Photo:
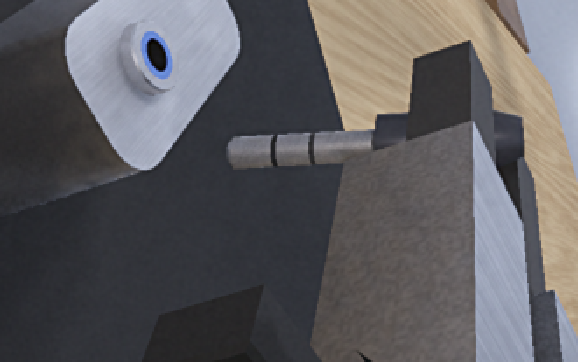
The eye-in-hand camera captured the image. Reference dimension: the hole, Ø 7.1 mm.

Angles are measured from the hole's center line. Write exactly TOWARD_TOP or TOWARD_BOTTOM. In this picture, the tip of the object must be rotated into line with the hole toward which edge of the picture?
TOWARD_BOTTOM
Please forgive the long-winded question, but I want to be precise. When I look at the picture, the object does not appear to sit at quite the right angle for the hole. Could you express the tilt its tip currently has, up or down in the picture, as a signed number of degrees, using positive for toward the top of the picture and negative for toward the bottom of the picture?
+15°
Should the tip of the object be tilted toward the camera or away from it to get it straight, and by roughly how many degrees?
Away from the camera, 9°
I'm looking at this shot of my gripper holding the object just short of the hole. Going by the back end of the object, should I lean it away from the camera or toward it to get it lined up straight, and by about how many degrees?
Toward the camera, 9°
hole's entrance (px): [156, 55]
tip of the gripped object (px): [230, 153]
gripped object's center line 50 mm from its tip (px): [477, 139]
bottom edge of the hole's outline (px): [162, 71]
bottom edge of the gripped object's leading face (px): [230, 164]
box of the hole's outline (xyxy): [145, 38, 167, 71]
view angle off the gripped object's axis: 73°
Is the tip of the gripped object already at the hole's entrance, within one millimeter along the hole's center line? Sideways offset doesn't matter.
no
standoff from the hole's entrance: 8.1 mm
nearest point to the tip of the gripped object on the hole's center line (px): [192, 42]
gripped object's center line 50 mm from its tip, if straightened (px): [461, 78]
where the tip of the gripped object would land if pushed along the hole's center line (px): [194, 164]
